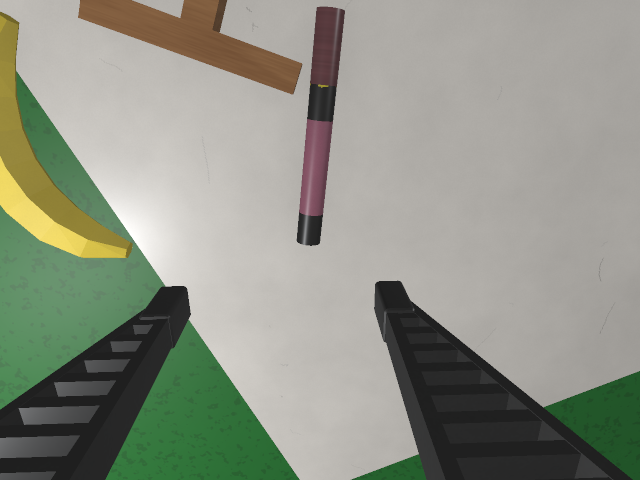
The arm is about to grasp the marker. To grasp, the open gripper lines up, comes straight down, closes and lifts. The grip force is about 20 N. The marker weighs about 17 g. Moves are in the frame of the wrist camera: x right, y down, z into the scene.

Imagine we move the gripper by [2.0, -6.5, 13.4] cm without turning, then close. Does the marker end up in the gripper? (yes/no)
yes

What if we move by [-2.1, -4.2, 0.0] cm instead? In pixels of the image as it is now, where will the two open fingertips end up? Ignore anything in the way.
[126, 172] and [311, 168]

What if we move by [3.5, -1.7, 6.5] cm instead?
[303, 245] and [428, 242]

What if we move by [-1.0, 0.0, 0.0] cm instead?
[159, 301] and [344, 297]

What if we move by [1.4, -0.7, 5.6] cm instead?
[257, 267] and [388, 264]

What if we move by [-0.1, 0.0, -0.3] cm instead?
[182, 302] and [371, 297]

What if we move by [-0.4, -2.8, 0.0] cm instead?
[178, 215] and [363, 211]

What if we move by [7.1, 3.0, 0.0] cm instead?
[406, 392] and [589, 387]

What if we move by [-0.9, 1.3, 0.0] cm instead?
[162, 339] and [347, 334]
